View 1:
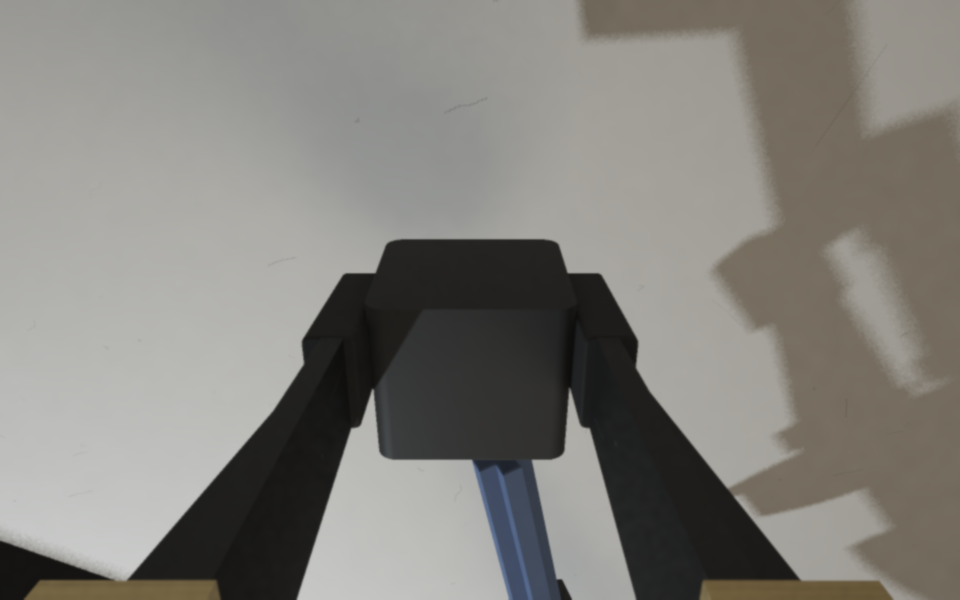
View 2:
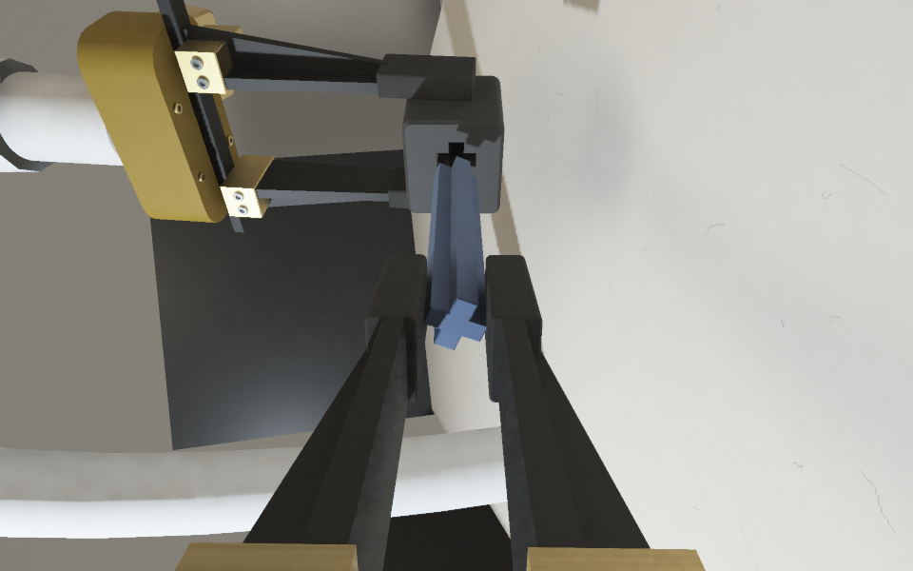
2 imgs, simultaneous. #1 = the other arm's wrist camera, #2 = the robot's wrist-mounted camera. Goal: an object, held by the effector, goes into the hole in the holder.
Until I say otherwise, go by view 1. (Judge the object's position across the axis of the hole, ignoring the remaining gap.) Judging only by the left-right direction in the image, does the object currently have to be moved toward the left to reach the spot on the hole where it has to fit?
Yes

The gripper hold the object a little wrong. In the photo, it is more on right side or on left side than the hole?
Right side

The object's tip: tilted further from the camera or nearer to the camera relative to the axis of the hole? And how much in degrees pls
Nearer, 1°

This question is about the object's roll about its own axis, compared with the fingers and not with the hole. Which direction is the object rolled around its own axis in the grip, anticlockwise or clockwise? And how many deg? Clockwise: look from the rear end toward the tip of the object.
Clockwise, 22°

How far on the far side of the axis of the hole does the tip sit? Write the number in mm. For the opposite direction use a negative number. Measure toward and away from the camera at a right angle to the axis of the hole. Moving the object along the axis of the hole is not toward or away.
0.0

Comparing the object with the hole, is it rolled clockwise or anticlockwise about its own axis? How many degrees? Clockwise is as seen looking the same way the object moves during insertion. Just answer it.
Clockwise, 23°

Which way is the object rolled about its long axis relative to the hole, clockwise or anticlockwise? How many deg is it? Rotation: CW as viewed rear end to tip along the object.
Clockwise, 23°

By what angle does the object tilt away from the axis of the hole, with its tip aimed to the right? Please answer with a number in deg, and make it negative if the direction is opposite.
-11

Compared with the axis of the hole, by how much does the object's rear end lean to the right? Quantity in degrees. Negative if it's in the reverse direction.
11
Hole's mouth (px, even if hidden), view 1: (492, 408)
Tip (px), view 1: (500, 453)
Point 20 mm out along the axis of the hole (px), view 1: (492, 466)
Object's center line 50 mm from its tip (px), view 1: (528, 573)
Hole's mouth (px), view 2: (456, 160)
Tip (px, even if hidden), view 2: (455, 176)
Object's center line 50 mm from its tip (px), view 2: (455, 236)
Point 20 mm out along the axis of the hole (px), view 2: (455, 188)
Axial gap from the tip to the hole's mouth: 15.3 mm
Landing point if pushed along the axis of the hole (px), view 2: (456, 155)
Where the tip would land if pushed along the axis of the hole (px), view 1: (501, 409)

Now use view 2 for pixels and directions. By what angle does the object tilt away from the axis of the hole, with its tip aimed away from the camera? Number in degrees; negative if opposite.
11

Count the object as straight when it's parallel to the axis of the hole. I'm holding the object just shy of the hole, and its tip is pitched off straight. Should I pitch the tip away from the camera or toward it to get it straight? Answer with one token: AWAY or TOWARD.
TOWARD
